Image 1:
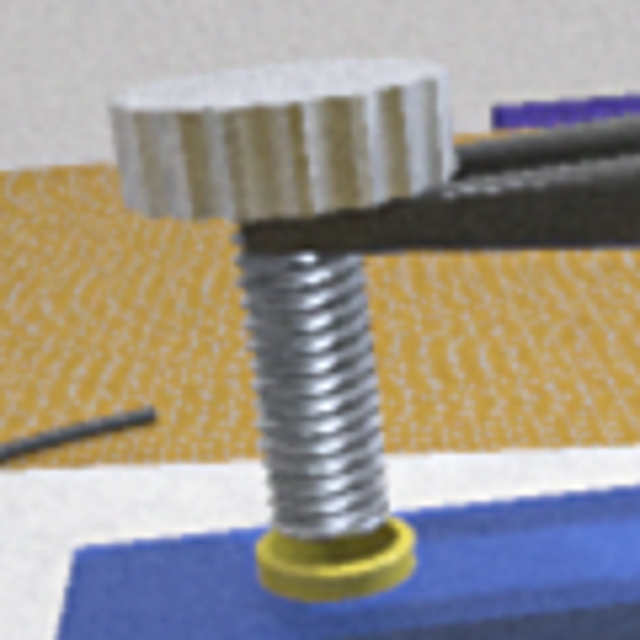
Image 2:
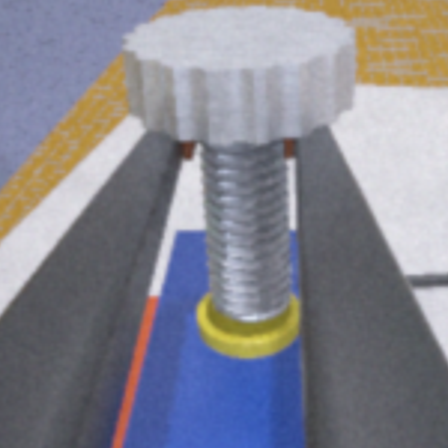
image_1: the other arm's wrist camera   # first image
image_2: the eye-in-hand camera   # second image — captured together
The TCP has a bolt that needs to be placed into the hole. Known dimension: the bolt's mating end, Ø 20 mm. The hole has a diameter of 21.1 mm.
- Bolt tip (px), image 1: [331, 517]
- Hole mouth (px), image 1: [334, 539]
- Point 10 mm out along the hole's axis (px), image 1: [328, 481]
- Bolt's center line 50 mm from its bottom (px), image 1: [292, 201]
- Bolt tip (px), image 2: [251, 298]
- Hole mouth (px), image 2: [248, 309]
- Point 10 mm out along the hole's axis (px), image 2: [246, 277]
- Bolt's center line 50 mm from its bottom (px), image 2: [241, 108]
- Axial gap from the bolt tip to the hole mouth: 3.5 mm
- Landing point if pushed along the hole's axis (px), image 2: [252, 309]
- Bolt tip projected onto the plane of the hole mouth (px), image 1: [333, 537]
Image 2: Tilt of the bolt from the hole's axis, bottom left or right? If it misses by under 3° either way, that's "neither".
neither
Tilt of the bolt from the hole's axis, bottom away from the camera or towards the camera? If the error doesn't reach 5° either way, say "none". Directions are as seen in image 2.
none
